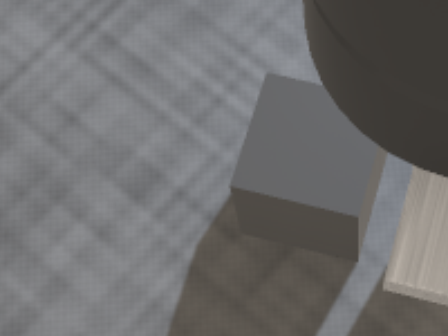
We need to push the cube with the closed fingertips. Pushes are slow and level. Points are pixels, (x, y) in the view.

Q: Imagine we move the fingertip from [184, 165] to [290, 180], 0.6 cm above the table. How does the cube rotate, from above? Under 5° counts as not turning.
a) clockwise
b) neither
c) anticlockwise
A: b
